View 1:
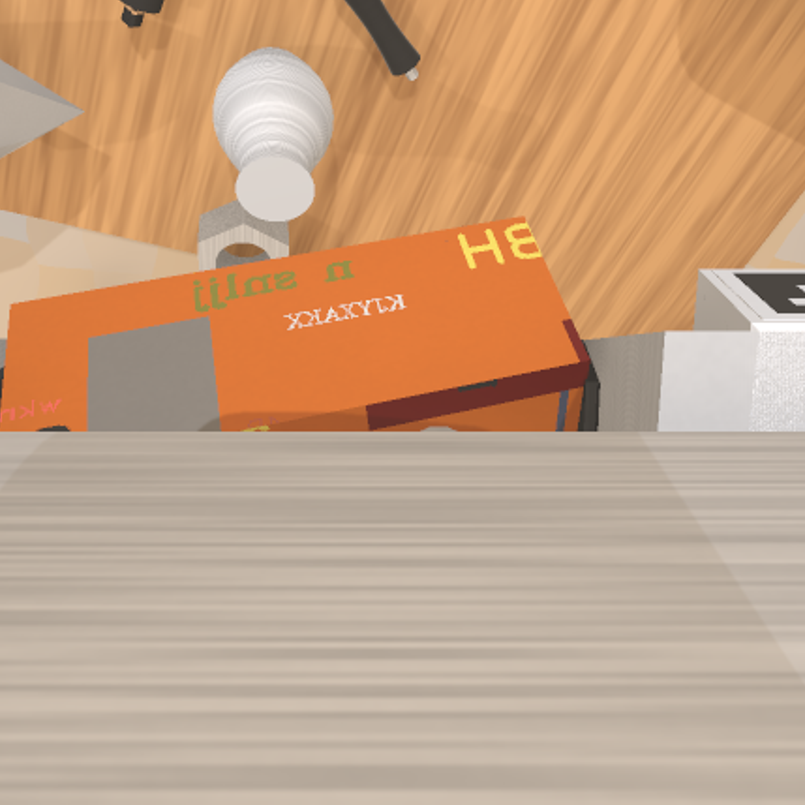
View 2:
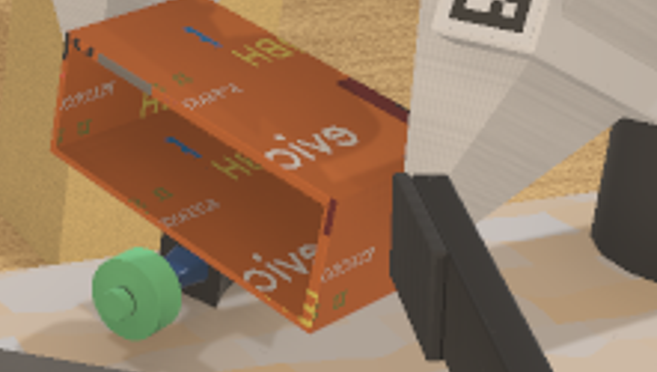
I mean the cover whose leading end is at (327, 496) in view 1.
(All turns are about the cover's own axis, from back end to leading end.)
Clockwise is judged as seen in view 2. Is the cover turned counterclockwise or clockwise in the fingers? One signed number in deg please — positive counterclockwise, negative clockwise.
-15
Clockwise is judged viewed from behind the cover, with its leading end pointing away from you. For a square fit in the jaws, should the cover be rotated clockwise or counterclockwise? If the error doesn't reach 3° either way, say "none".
clockwise
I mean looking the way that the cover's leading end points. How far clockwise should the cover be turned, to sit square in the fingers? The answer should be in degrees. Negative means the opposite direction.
15
